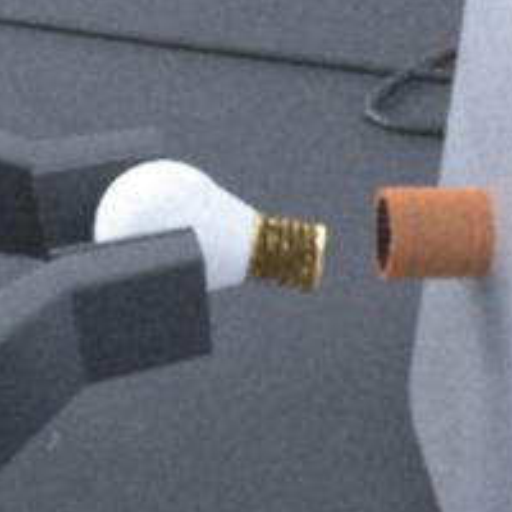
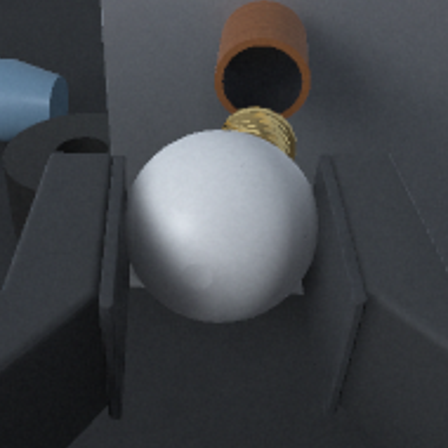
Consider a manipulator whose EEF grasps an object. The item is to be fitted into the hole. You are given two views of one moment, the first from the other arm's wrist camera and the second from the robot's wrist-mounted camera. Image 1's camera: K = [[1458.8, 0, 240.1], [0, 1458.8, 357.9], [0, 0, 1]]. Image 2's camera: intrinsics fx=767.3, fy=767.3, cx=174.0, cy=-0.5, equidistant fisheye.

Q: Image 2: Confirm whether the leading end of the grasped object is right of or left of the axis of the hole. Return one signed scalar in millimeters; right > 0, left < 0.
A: -0.2

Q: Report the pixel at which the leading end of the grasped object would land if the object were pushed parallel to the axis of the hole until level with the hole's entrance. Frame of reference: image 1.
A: [379, 258]

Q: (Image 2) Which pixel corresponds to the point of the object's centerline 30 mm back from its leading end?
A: [213, 242]

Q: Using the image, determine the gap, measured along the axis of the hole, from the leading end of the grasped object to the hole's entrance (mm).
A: 10.4 mm

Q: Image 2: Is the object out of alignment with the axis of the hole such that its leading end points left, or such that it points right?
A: Right

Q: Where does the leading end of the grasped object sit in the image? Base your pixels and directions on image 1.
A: [318, 259]

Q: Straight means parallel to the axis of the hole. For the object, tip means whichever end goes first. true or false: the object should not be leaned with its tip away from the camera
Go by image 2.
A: true

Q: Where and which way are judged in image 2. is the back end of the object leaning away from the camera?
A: no

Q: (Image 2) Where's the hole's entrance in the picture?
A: [262, 82]

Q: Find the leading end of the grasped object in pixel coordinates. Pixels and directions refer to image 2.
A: [258, 143]

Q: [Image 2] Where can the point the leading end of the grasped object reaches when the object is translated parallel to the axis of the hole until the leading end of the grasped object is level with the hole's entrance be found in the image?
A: [259, 110]

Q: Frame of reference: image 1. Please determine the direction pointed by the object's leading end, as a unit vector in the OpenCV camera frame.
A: [0.98, 0.17, 0.08]

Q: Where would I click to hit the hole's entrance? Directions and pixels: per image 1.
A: [382, 234]

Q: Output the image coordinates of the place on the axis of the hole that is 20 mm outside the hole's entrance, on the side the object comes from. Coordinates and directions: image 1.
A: [263, 236]

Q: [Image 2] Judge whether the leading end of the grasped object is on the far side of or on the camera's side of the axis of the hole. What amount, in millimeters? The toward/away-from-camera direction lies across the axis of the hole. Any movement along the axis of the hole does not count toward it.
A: Far side, 5.0 mm

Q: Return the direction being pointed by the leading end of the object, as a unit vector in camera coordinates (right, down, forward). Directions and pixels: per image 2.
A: [0.27, -0.21, 0.94]

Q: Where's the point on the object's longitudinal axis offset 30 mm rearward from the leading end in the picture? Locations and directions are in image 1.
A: [141, 227]
